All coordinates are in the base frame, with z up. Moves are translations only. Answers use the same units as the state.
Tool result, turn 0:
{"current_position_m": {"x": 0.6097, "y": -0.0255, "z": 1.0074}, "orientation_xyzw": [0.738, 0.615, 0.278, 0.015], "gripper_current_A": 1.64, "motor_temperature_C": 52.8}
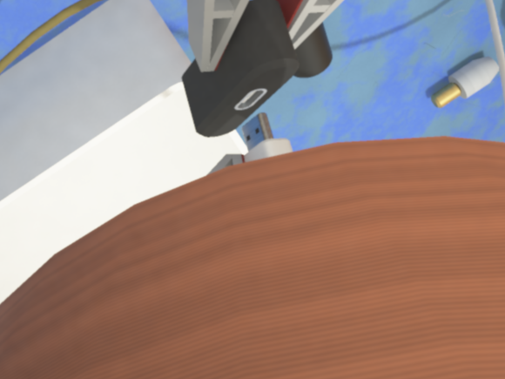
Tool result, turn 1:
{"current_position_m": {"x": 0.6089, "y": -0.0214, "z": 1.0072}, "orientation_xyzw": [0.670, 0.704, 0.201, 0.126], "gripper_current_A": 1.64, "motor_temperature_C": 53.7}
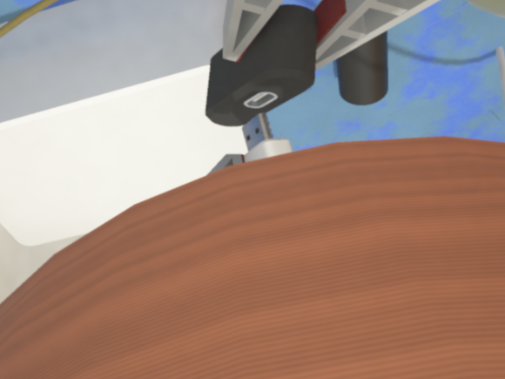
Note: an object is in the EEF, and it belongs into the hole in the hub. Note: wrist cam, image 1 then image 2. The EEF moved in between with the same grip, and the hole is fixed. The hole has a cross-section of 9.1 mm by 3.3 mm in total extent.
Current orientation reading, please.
[0.670, 0.704, 0.201, 0.126]
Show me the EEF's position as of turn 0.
{"x": 0.6097, "y": -0.0255, "z": 1.0074}
